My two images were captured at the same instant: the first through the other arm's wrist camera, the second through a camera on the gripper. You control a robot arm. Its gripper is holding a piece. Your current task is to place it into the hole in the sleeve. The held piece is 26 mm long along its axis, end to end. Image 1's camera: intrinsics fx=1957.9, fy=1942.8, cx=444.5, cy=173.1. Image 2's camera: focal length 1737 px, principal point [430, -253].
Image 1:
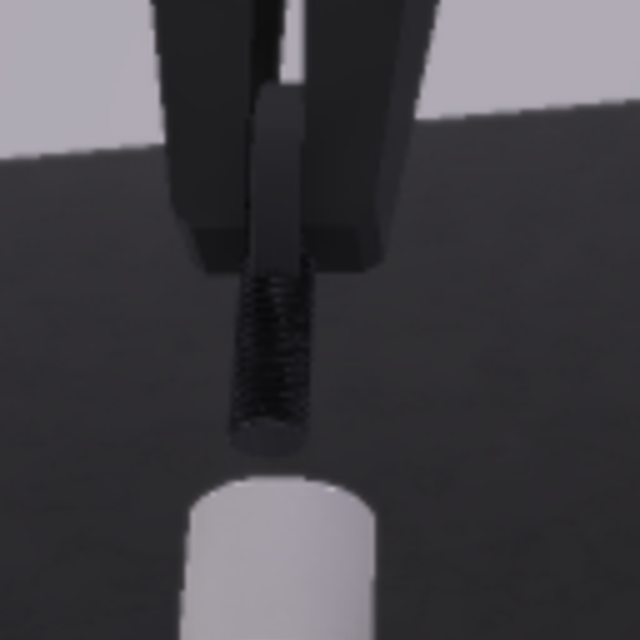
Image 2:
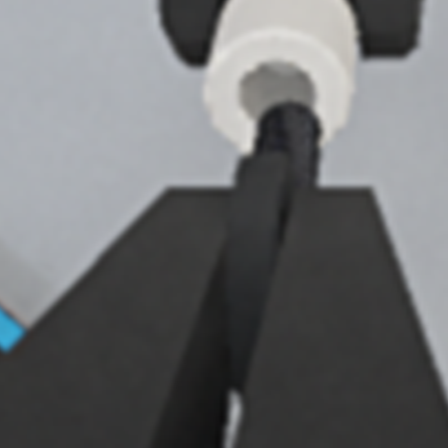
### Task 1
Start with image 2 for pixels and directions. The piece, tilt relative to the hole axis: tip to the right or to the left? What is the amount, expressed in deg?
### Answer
0 degrees
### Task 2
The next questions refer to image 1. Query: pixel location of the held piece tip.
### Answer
[266, 441]
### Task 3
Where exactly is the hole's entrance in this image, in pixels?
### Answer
[283, 514]
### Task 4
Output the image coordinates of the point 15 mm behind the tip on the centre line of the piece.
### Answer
[280, 235]
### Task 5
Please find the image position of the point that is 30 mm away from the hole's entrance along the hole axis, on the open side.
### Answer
[307, 111]
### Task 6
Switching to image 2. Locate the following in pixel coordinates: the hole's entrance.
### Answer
[277, 97]
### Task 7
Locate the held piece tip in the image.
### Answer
[289, 129]
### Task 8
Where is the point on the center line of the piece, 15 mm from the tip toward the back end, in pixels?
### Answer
[271, 249]
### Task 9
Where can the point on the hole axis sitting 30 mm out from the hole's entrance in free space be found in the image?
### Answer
[234, 352]
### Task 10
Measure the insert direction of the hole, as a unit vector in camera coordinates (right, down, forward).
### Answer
[0.00, -0.30, 0.95]
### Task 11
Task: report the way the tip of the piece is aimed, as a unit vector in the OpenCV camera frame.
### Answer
[0.00, -0.30, 0.95]
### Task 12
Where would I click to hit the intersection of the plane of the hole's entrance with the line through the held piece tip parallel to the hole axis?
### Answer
[294, 96]
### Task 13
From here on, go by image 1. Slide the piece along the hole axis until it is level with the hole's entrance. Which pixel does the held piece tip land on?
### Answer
[261, 514]
